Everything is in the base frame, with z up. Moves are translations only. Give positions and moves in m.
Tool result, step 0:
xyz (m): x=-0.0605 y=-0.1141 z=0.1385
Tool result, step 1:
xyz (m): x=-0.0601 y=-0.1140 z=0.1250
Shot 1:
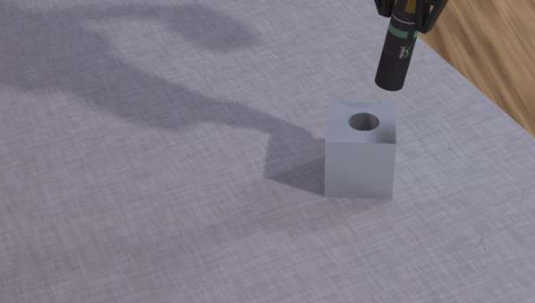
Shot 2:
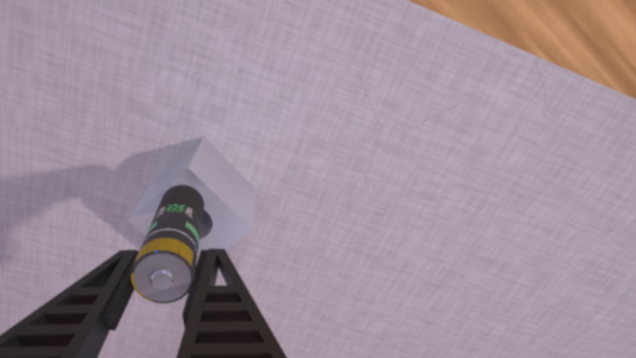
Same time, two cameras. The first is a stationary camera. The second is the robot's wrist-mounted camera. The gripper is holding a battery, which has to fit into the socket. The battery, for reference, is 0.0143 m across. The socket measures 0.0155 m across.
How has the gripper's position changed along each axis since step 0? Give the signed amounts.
x=0.0004 y=0.0001 z=-0.0135

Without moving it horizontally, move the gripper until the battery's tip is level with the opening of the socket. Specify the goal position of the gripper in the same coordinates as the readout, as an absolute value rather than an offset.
x=-0.0601 y=-0.1140 z=0.1097
